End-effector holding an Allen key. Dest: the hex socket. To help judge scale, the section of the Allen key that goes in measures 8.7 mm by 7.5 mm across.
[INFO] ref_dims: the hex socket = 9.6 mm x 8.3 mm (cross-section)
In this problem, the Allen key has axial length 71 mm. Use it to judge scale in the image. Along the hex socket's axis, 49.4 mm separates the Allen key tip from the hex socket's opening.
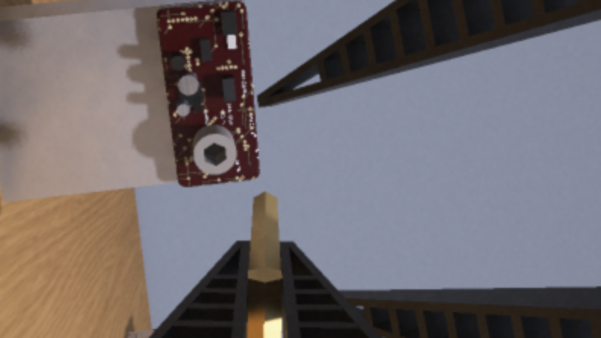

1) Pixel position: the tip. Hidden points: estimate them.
(265, 203)
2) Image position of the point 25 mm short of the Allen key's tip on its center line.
(265, 230)
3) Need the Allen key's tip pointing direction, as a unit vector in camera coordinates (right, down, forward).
[0.02, -0.26, 0.97]
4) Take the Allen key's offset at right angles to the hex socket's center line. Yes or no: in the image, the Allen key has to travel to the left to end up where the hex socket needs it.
Yes
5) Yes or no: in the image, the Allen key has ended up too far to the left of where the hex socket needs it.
No
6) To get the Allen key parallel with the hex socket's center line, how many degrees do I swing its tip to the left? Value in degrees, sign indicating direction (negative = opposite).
6
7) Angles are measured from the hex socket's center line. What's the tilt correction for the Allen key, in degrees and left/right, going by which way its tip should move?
6° left
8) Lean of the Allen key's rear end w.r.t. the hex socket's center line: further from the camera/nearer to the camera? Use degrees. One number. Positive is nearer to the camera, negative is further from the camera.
8
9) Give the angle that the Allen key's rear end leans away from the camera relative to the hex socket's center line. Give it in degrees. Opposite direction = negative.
-8
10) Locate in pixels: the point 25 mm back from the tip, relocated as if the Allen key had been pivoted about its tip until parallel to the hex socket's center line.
(276, 240)
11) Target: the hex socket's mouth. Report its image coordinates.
(215, 154)
